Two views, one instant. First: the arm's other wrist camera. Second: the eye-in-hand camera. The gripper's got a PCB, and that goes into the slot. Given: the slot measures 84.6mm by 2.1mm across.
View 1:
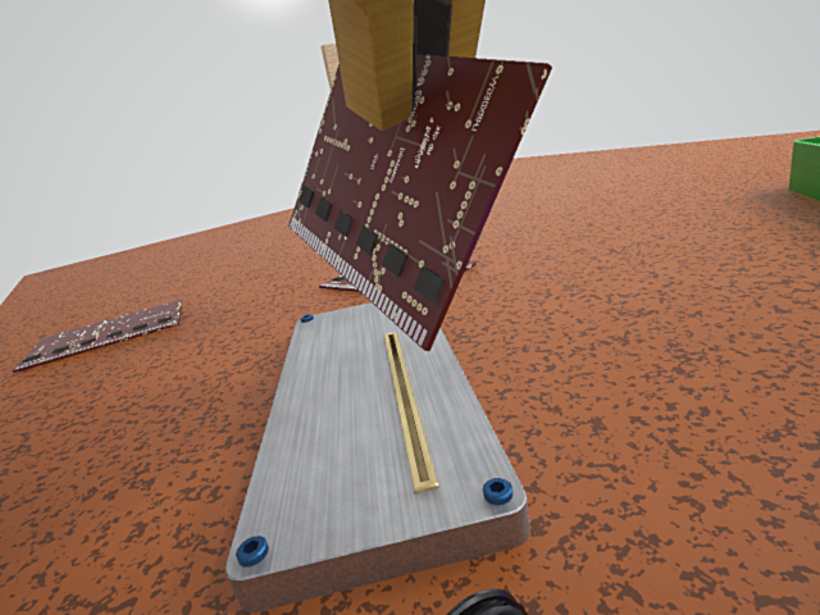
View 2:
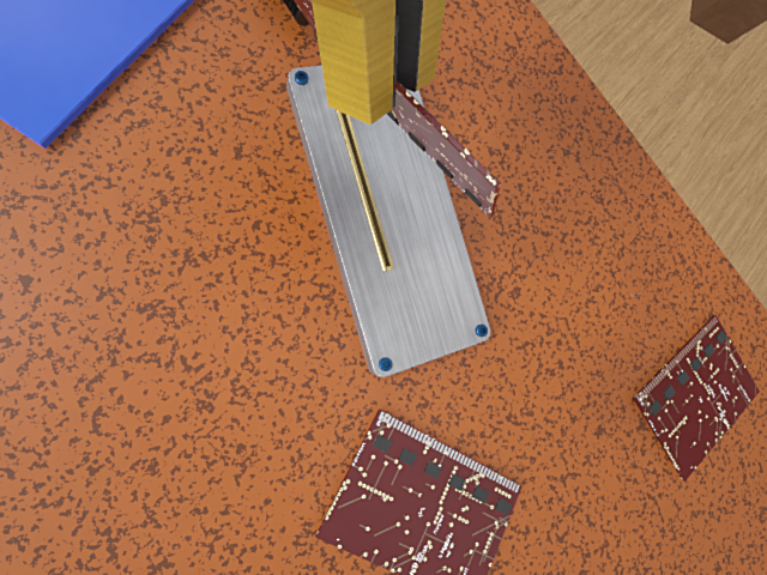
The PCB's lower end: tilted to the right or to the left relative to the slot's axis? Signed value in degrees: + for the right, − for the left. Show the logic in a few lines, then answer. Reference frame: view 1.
Lower end at [342, 274]
50 mm back along its center line: [407, 89]
If it were straight, that would be at [294, 76]
The difference has a component of 108.3 px to the right
At about 4.12 px/mm, that's 108.3 / 4.12 = 26.3 mm
Its back end leans asin(26.3 / 50) = 32° that way, so its lower end points to the left
Answer: -32
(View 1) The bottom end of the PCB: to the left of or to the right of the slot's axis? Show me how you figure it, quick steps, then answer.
Lower end at [342, 274], slot at [402, 387]
Gap along the axis ≈ 38.3 mm
Pushed straight in, it lands at [371, 393]
Its miss has a component of 32.3 px to the left
Scale that way ≈ 3.29 px/mm
Offset = 32.3 / 3.29 = 9.8 mm
Answer: left
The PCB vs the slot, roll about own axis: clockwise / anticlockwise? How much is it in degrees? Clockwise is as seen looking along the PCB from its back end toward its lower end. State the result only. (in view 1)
anticlockwise, 27°
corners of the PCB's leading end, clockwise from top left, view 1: [290, 228], [294, 229], [424, 347], [419, 346]
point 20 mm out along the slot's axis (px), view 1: [390, 327]
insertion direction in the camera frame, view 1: [0.18, 0.92, 0.35]
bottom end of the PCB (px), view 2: [413, 138]
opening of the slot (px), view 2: [362, 177]
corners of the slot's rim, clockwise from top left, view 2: [335, 92], [339, 92], [389, 262], [385, 263]
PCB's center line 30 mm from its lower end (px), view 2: [398, 108]
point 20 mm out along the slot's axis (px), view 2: [375, 160]
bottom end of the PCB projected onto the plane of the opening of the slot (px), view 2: [382, 174]
